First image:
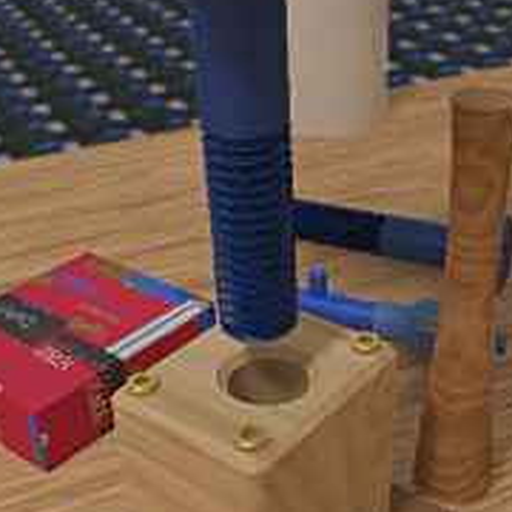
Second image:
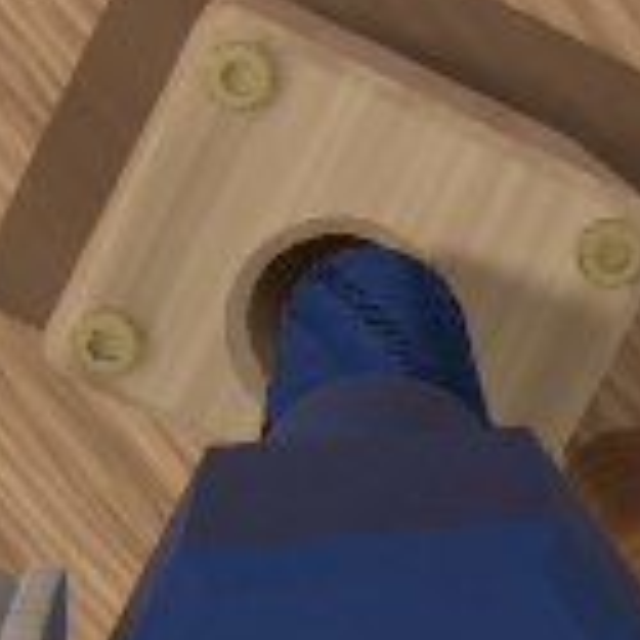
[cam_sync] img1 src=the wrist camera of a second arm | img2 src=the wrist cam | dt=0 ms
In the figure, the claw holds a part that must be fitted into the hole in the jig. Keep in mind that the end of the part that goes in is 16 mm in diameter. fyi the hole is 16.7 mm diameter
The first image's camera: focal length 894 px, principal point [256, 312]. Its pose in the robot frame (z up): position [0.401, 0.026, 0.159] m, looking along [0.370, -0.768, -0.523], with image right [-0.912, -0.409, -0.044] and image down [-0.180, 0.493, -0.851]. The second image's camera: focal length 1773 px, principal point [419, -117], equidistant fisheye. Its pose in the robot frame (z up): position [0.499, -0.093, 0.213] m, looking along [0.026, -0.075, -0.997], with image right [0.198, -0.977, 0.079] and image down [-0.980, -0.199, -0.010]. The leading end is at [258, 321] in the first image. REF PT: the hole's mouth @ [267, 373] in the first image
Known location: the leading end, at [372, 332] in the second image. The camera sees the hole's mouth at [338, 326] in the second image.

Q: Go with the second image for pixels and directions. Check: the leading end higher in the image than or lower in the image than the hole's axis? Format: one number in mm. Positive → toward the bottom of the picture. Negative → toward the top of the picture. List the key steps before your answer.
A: Leading end at [372, 332], hole at [338, 326]
Gap along the axis ≈ 10.5 mm
Pushed straight in, it lands at [366, 305]
Its miss has a component of 21.0 px toward the top of the picture
Scale that way ≈ 10.55 px/mm
Offset = 21.0 / 10.55 = 2.0 mm
Final answer: -2.0

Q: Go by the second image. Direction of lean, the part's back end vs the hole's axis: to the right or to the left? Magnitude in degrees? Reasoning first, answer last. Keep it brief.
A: Leading end at [372, 332]
50 mm back along its center line: [380, 535]
If it were straight, that would be at [418, 537]
The difference has a component of 38.1 px to the left
At about 17.42 px/mm, that's 38.1 / 17.42 = 2.2 mm
Its back end leans asin(2.2 / 50) = 3° that way, so its leading end points to the right
Final answer: 3° left

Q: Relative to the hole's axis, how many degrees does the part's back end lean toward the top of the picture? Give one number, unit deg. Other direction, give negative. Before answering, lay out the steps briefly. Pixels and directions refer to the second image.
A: Leading end at [372, 332]
50 mm back along its center line: [380, 535]
If it were straight, that would be at [418, 537]
The difference has a component of 3.1 px toward the top of the picture
At about 15.83 px/mm, that's 3.1 / 15.83 = 0.2 mm
Its back end leans asin(0.2 / 50) = 0° that way
Final answer: 0

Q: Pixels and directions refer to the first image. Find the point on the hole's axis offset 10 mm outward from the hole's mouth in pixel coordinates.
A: [266, 331]

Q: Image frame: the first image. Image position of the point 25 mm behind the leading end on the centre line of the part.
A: [251, 207]

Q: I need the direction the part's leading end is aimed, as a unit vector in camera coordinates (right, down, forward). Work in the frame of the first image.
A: [0.06, 0.83, 0.56]

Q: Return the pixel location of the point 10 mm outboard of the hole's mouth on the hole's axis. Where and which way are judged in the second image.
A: [342, 353]

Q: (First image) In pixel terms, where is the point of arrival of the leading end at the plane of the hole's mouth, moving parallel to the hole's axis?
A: [261, 365]

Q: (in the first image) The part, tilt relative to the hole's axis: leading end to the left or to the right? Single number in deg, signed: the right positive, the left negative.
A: 1

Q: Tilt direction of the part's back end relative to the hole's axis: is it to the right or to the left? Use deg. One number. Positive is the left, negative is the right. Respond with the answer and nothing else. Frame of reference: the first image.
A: 1
